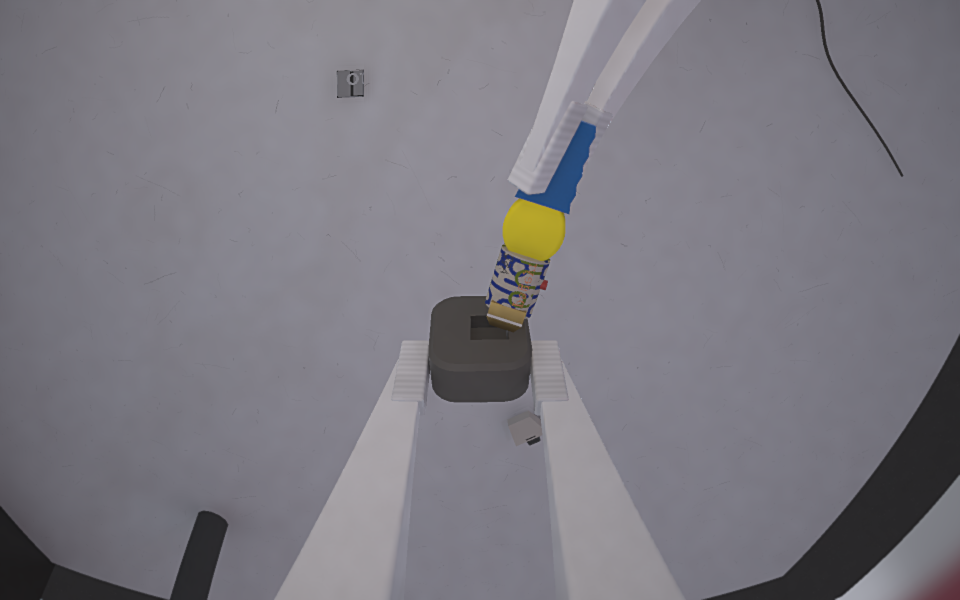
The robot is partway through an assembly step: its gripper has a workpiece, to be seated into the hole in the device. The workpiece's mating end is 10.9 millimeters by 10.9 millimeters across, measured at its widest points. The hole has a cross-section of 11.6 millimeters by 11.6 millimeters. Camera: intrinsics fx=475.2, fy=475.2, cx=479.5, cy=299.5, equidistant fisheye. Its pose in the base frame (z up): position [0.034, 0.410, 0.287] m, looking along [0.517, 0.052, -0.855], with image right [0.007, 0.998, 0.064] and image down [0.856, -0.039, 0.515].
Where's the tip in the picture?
(503, 323)

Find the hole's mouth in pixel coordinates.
(489, 326)

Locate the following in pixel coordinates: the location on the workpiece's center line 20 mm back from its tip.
(521, 266)

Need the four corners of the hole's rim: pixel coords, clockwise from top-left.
(470, 315), (506, 314), (508, 338), (471, 339)

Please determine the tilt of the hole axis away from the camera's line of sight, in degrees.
49

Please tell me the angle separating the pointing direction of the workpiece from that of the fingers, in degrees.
10

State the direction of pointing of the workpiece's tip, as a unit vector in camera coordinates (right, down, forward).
[-0.26, 0.86, 0.45]

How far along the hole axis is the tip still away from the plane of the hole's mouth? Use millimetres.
1.8 mm

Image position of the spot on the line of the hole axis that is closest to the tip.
(489, 322)

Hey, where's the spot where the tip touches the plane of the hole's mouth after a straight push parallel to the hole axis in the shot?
(502, 327)

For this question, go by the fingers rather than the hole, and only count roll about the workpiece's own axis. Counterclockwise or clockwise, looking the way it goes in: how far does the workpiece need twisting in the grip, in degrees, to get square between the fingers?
clockwise, 25 degrees

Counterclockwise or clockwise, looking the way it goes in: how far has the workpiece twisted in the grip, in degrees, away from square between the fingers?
counterclockwise, 25 degrees

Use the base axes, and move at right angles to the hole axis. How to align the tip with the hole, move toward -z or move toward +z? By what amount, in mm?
0.7 mm -z

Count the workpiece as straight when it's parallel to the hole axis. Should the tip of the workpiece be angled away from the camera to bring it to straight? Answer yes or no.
yes

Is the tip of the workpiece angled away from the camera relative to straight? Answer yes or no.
no

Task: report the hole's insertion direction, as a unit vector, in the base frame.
[0.99, 0.00, -0.12]

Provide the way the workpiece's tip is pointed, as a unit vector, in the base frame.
[0.96, -0.27, 0.04]

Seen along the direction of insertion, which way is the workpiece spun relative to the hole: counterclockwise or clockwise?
It's spun clockwise.

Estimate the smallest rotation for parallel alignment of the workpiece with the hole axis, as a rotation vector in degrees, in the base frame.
[2, 9, 15]

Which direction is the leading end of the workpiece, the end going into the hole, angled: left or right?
left

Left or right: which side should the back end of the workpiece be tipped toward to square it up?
Left

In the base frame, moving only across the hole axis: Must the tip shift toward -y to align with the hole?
yes
